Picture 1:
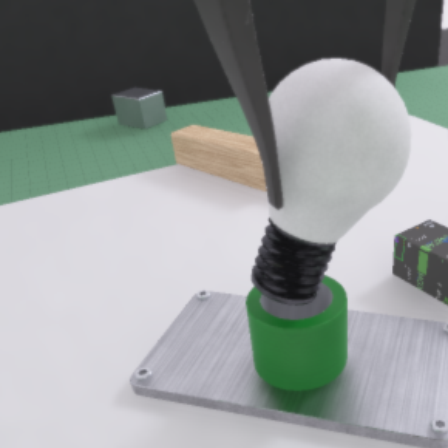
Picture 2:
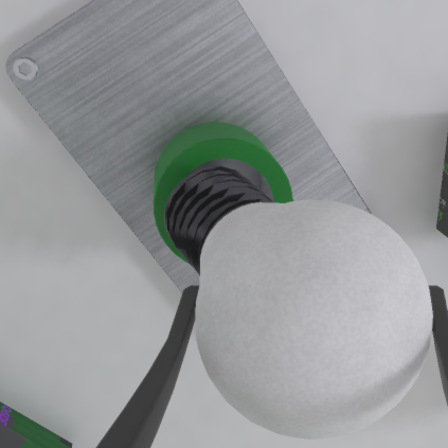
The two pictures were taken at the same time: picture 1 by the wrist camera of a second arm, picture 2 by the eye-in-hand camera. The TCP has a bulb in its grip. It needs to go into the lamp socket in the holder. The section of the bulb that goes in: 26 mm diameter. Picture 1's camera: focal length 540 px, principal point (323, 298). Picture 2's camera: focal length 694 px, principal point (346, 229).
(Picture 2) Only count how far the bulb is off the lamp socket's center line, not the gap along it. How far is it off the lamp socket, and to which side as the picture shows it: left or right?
4.3 mm to the left

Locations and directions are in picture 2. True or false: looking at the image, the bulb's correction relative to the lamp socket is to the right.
True

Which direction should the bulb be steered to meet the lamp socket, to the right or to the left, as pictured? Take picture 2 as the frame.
It should be steered to the right.

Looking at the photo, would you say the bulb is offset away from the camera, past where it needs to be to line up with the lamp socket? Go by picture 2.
No

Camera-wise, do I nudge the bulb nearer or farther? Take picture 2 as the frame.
farther

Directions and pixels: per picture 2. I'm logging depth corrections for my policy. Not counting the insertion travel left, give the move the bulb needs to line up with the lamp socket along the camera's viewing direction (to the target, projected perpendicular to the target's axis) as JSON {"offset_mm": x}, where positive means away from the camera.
{"offset_mm": 2.5}

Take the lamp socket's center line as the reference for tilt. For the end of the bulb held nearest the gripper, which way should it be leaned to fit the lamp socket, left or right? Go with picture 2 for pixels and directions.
left

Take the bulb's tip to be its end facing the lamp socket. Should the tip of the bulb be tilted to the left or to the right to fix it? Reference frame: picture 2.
The tip should be tilted to the right.

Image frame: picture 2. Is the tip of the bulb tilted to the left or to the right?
The tip is tilted to the left.

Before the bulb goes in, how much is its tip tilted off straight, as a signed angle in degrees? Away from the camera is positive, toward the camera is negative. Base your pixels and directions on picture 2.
-15°
